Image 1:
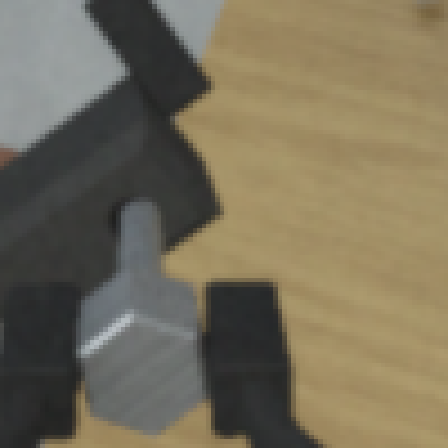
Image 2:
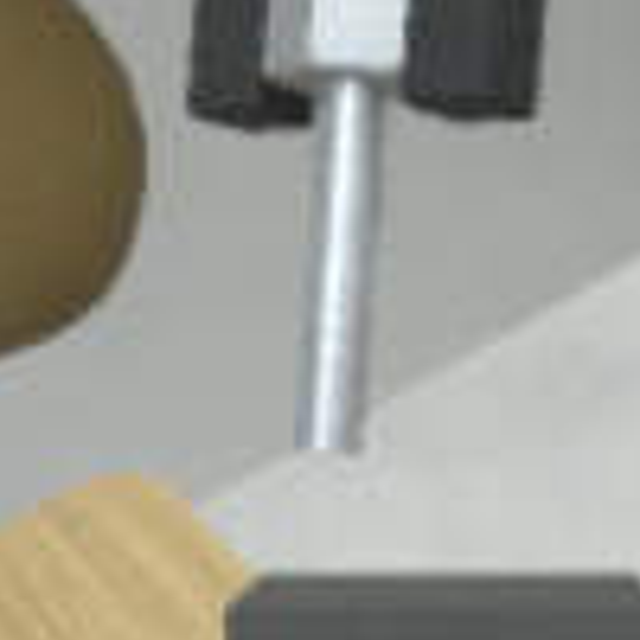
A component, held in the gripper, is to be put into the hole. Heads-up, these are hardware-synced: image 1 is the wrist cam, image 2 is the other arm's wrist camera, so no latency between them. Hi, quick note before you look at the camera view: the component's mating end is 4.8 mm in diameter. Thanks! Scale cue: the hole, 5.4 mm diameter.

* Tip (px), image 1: (140, 219)
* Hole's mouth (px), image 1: (132, 221)
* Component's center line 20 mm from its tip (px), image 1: (142, 295)
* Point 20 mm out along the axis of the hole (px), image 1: (146, 288)
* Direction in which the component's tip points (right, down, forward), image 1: [-0.02, -0.33, 0.94]
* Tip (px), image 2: (327, 453)
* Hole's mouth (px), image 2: (361, 572)
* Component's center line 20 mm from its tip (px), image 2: (349, 172)
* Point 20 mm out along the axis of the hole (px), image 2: (361, 294)
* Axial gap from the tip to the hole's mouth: 8.4 mm
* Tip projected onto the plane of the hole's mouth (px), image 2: (326, 572)
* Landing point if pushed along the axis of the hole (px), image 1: (135, 193)

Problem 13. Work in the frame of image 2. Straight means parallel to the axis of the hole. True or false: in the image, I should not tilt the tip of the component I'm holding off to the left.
True

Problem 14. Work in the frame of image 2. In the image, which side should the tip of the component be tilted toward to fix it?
Right

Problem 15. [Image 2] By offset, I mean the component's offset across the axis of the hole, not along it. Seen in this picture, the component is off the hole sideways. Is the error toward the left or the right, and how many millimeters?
Toward the left, 2.5 mm

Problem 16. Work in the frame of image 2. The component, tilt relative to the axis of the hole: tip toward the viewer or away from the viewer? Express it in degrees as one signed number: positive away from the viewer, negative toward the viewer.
1

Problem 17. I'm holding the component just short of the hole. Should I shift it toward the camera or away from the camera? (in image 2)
I should shift it away from the camera.

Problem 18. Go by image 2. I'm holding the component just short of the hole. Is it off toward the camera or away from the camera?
It's off toward the camera.

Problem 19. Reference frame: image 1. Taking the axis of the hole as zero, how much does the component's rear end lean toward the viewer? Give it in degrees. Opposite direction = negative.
-1
